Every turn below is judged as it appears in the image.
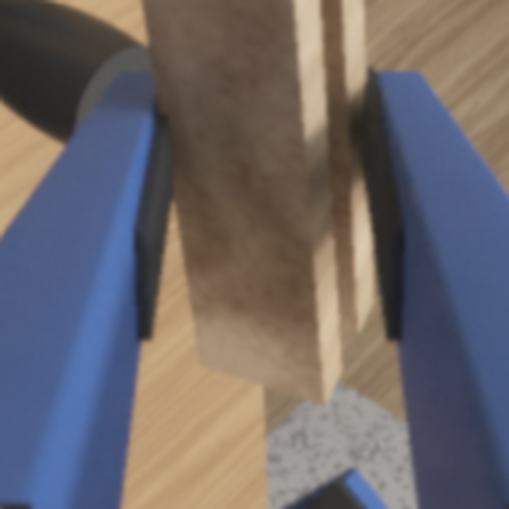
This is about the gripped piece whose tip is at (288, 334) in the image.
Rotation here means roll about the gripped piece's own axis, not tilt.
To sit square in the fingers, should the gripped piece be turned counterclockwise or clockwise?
counterclockwise

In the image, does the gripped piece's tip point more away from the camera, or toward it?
away
